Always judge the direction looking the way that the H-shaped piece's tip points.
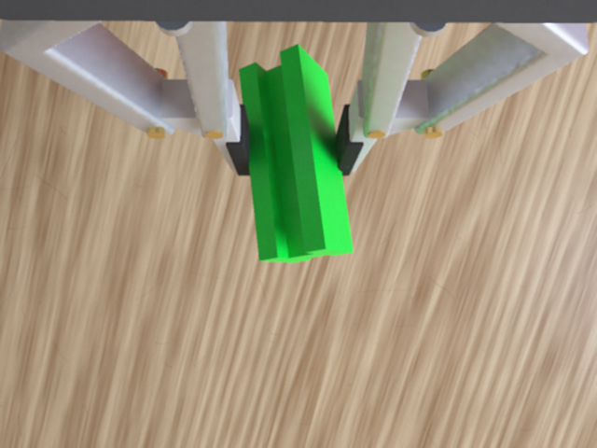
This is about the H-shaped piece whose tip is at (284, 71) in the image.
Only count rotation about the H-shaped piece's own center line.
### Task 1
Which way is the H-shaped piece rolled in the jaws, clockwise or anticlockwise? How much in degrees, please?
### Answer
29° anticlockwise
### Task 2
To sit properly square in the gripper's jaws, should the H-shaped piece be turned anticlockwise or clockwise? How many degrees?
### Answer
29° clockwise
